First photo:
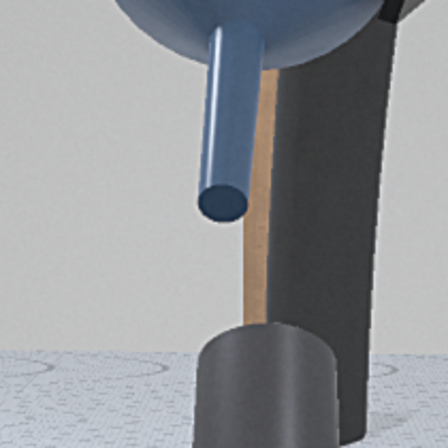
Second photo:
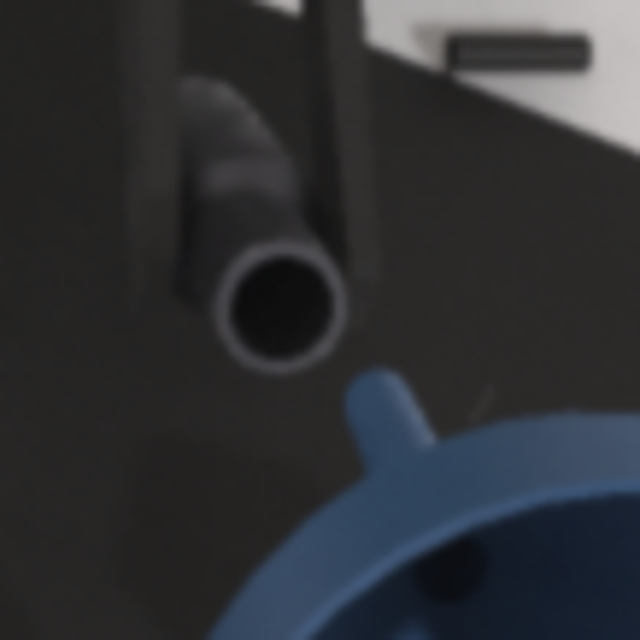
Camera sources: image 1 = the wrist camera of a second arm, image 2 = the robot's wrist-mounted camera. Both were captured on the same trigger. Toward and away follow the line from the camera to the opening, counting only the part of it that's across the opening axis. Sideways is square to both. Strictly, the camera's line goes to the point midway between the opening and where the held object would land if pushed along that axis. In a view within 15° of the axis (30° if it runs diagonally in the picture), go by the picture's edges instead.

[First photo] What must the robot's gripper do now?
Swing the held funnel's tail end 4° toward the viewer, pivoting on its tip. Move the held funnel 5.7 mm to the right and 1.7 mm toward the viewer. Then guide it straight in.
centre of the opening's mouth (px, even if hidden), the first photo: [266, 364]
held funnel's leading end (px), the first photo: [222, 204]
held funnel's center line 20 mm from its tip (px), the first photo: [231, 108]
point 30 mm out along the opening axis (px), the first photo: [268, 175]
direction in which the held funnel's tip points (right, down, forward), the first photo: [-0.04, 0.76, -0.65]
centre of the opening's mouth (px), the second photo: [282, 308]
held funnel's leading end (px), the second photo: [376, 401]
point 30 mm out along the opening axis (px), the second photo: [330, 393]
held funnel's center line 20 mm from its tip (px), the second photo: [414, 487]
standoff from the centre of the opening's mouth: 26.3 mm
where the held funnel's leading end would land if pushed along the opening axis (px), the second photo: [328, 325]
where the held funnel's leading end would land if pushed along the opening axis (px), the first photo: [215, 371]
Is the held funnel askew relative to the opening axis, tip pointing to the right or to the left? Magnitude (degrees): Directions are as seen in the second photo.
4° right
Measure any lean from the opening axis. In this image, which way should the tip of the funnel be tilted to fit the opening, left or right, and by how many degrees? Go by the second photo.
Left, 4 degrees
